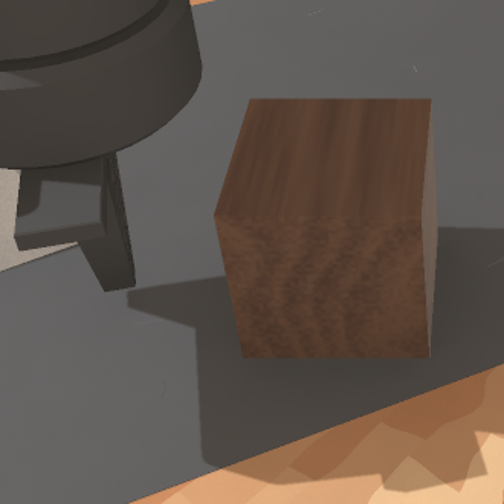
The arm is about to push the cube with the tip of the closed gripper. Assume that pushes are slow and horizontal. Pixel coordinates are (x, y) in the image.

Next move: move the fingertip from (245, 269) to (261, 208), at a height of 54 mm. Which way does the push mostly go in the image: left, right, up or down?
up

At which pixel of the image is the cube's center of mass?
(338, 226)

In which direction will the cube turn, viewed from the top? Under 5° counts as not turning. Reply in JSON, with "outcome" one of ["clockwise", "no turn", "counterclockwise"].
{"outcome": "clockwise"}
